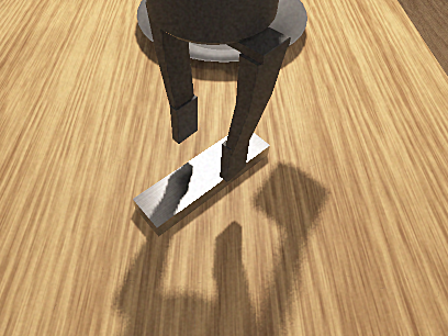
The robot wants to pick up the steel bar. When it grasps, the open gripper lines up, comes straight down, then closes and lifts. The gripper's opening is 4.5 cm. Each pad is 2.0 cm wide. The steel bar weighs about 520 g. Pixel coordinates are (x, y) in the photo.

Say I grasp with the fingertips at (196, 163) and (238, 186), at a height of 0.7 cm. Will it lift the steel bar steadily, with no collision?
No
